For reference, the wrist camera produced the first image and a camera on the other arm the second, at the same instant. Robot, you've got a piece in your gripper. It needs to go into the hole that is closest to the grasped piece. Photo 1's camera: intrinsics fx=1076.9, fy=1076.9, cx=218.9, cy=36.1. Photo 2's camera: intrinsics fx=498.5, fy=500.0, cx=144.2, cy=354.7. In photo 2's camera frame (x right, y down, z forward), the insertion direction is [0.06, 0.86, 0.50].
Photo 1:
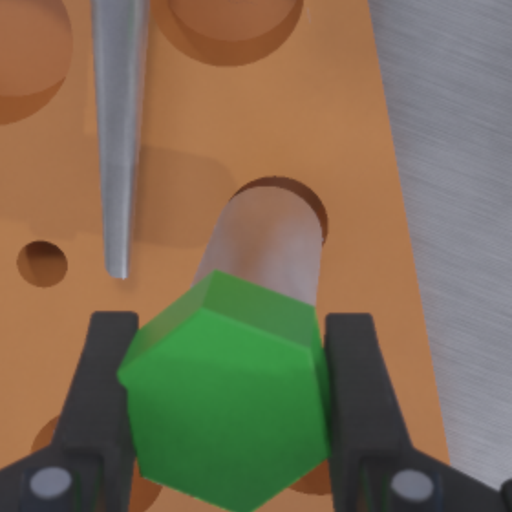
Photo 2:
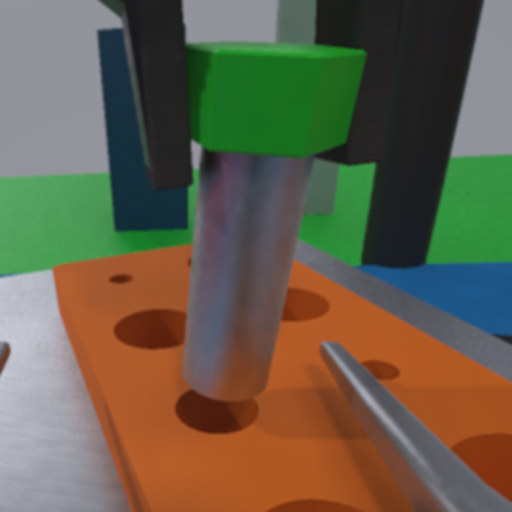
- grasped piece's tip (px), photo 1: (268, 238)
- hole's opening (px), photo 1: (275, 225)
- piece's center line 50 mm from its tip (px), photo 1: (239, 352)
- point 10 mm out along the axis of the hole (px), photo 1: (275, 246)
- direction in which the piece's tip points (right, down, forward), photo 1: [0.13, -0.16, 0.98]
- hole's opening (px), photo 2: (216, 407)
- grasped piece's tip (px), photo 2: (224, 373)
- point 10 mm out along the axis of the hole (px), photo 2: (216, 375)
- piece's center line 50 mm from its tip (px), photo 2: (255, 164)
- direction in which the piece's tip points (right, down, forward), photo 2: [-0.02, 0.82, 0.57]
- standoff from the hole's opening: 12.4 mm
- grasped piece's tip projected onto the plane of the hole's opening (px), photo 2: (223, 413)
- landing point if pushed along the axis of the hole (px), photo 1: (269, 212)
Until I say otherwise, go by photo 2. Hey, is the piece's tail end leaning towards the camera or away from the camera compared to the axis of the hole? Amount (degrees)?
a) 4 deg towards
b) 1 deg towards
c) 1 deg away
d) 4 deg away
a
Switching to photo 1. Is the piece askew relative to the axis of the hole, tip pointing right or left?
right
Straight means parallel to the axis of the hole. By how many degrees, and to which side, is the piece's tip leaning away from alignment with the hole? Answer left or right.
4 degrees, right
